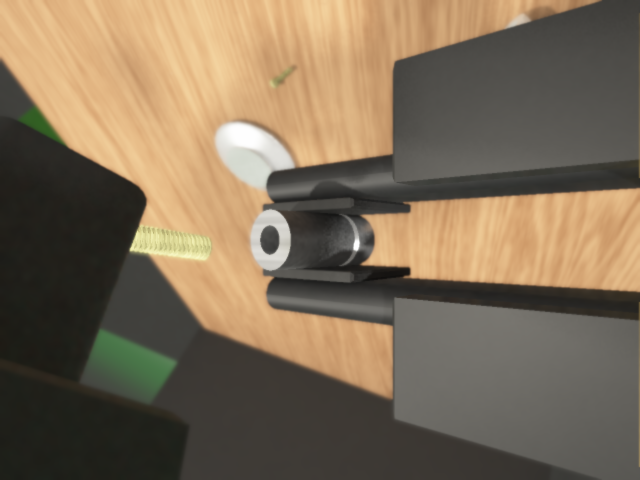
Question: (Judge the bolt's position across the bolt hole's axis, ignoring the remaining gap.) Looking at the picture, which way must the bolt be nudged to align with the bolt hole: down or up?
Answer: Up

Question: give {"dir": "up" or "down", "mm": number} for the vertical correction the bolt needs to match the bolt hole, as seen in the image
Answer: {"dir": "up", "mm": 1.3}

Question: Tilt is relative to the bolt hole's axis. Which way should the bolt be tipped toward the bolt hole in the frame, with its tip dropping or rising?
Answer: rising

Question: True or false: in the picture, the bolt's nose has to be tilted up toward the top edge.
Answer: True

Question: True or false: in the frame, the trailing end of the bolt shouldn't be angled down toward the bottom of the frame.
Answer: False

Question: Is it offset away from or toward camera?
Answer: Away

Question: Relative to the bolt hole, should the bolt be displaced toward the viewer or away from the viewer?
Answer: Toward the viewer
